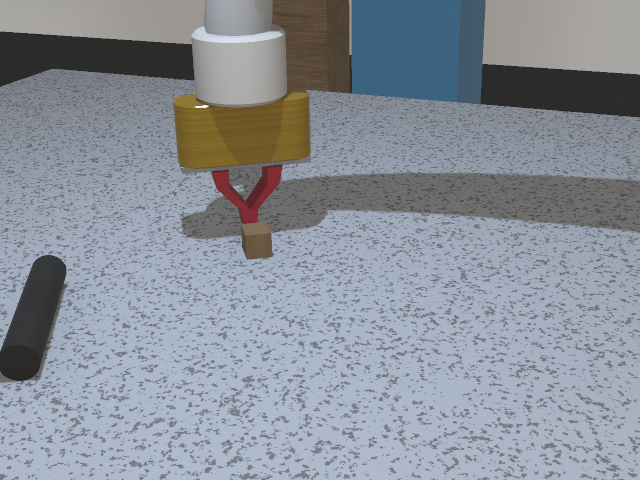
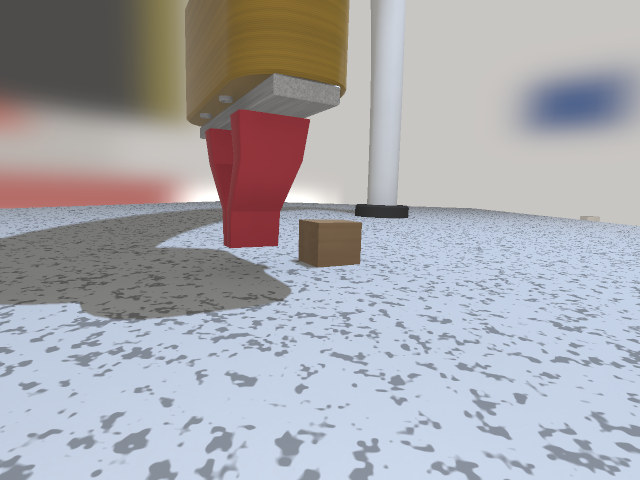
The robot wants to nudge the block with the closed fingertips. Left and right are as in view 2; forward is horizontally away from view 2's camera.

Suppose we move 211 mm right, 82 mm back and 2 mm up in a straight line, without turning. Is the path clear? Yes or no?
No
